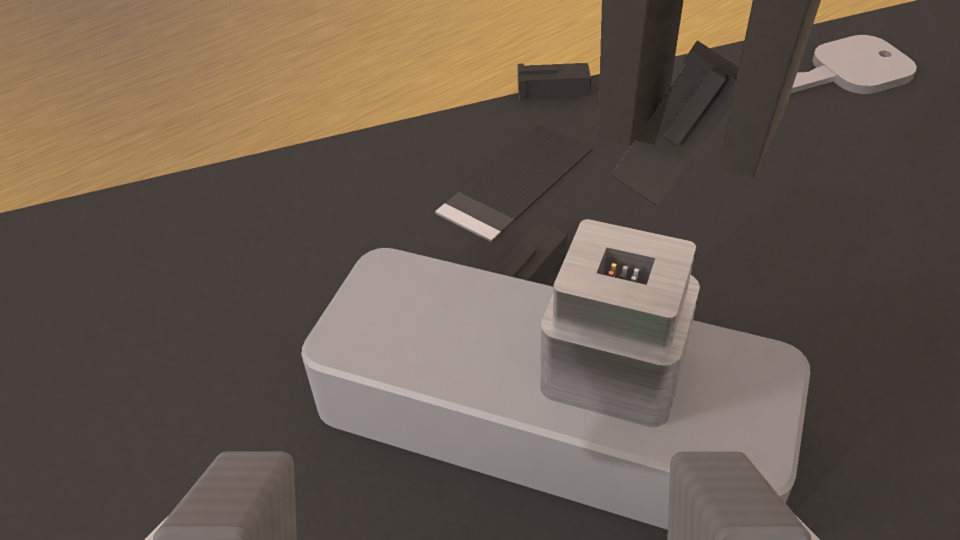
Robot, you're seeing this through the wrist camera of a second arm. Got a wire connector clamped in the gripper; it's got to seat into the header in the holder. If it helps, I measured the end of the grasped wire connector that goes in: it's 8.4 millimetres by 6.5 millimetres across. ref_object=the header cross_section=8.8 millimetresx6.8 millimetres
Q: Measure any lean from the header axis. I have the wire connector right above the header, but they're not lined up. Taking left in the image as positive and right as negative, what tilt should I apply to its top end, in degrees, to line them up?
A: 27°

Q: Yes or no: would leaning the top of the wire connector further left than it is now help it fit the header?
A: yes

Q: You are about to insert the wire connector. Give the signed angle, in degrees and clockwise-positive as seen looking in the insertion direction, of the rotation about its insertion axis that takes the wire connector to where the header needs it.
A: -4°

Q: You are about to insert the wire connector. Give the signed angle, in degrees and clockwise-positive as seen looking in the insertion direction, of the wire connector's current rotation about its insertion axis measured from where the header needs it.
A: +4°

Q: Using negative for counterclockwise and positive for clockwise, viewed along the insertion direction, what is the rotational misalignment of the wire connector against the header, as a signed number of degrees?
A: +4°

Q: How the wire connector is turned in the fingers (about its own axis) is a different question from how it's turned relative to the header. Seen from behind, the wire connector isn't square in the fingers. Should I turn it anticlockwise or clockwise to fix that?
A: clockwise

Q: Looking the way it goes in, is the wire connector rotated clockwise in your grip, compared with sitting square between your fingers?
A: No

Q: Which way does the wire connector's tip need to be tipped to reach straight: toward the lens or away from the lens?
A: Away from the lens, by 14°.

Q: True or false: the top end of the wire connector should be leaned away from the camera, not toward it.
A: False

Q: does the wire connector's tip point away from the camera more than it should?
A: no

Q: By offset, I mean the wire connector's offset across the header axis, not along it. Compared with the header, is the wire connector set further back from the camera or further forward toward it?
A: Further forward

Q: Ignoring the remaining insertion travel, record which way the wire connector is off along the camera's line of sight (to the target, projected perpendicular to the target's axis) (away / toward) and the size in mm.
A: Toward, 1.6 mm
